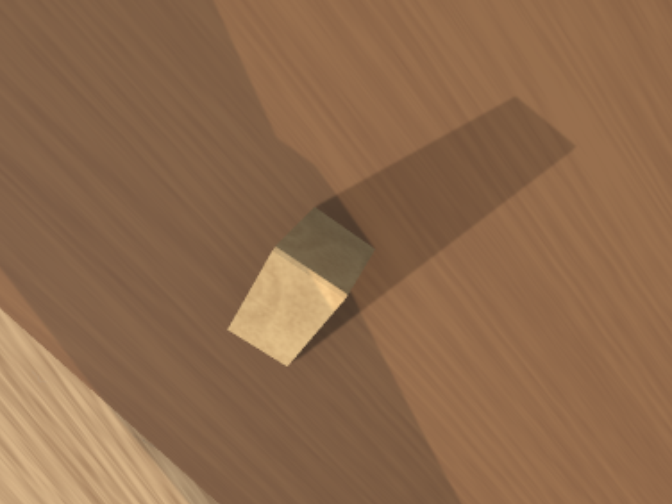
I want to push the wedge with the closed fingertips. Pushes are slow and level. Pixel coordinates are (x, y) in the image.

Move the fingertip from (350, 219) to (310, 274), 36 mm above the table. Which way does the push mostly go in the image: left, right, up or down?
down

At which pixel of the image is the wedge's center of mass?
(302, 286)

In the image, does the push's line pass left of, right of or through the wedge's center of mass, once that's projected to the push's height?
Through it

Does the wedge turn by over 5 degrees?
No
